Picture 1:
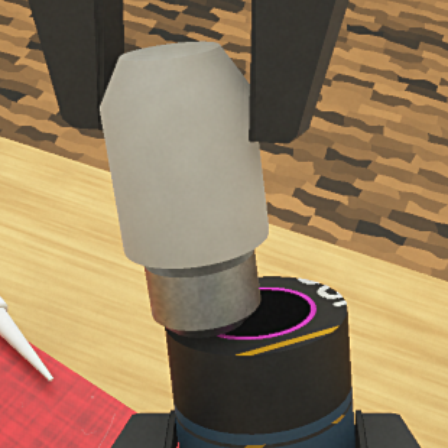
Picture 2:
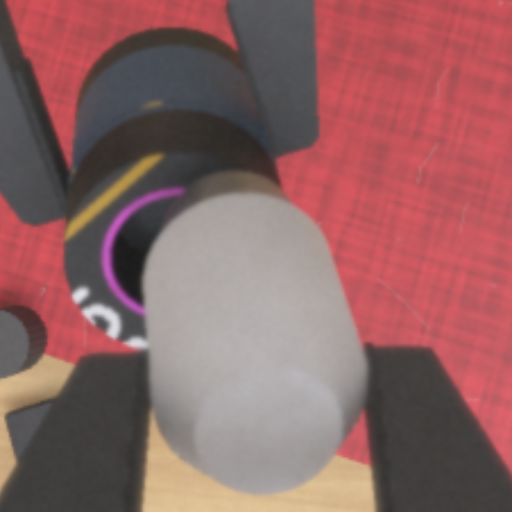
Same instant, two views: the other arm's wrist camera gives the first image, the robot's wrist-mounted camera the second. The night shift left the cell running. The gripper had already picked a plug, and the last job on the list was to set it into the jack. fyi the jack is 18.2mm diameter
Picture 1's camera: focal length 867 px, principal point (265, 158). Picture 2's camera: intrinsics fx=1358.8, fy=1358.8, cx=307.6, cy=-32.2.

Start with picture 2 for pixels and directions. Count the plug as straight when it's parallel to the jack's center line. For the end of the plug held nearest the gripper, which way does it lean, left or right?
right
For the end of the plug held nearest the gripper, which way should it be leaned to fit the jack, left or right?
left
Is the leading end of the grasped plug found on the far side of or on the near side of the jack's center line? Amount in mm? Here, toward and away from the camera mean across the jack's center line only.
Near side, 4.2 mm
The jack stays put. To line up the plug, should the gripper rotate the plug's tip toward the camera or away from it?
Rotate the tip 2° toward the camera.
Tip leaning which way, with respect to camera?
Away from the camera.
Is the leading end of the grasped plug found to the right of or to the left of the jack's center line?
Right
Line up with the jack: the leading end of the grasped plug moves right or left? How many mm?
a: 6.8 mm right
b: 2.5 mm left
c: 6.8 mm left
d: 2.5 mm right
c
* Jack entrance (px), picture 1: (255, 311)
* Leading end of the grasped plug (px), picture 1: (208, 319)
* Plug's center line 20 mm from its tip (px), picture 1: (191, 202)
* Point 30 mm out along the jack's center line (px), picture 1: (240, 134)
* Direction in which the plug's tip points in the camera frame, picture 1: [0.11, 0.95, 0.28]
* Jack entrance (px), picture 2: (179, 255)
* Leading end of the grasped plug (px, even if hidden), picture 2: (228, 223)
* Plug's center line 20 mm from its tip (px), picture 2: (244, 305)
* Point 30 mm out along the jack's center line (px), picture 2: (188, 400)
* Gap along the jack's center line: 0.4 mm
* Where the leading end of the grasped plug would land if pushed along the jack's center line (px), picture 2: (228, 222)
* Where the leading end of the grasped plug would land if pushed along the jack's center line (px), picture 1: (208, 321)
